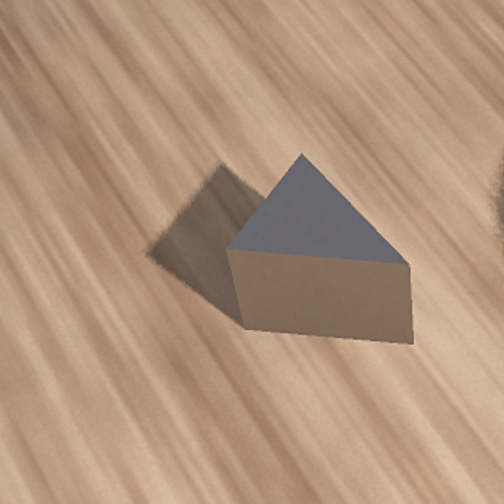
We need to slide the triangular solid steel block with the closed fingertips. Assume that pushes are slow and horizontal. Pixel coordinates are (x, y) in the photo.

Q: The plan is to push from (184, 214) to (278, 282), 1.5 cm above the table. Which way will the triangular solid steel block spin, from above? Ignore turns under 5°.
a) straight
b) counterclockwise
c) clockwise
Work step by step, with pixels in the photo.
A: In the photo, it goes mostly right.
The center of mass is at (318, 263). Projected to the push's height, it's at (319, 274).
The push's line passes below the center of mass.
Pushing right, below the center of mass, turns it counterclockwise.
Answer: b
